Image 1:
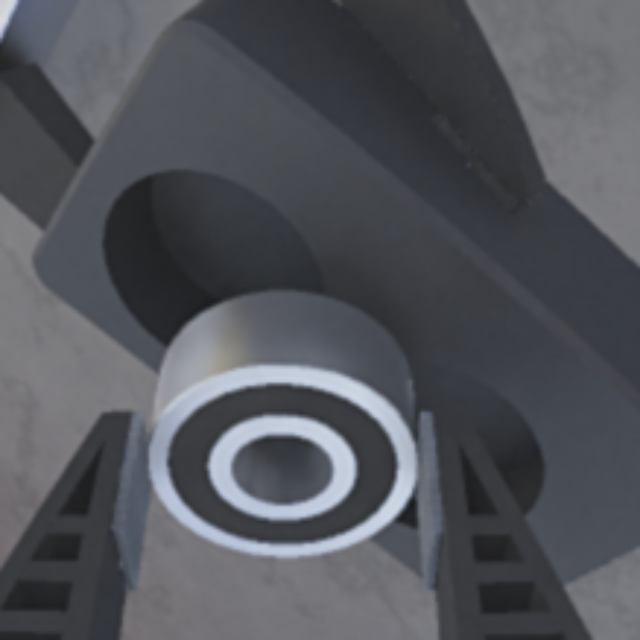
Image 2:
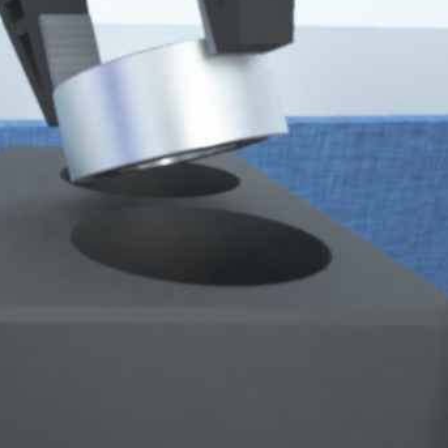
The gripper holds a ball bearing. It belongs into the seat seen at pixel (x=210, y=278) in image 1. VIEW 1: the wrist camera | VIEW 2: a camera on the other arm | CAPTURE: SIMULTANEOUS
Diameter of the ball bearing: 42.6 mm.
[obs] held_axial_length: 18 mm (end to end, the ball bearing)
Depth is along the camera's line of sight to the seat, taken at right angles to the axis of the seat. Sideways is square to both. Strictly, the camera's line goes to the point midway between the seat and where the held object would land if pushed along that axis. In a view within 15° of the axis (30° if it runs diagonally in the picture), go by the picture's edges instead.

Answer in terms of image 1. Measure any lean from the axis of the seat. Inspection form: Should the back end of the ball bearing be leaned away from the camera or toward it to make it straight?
The back end should be leaned 11.3° away from the camera.
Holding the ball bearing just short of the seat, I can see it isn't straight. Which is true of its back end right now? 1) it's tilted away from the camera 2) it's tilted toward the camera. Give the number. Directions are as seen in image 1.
2
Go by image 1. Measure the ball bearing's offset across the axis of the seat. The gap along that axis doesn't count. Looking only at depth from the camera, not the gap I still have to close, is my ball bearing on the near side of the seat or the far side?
It's on the far side.
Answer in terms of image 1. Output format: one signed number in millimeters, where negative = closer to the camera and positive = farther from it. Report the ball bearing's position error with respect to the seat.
3
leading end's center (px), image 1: (285, 393)
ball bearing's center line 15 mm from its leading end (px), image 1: (282, 456)
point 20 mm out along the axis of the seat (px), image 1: (155, 348)
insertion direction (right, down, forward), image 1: [0.36, -0.69, 0.63]
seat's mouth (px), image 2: (195, 239)
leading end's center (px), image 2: (176, 159)
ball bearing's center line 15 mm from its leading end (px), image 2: (160, 85)
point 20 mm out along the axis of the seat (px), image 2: (203, 122)
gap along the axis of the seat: 10 mm
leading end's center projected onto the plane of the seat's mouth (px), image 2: (174, 205)
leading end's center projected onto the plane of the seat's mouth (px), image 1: (306, 358)
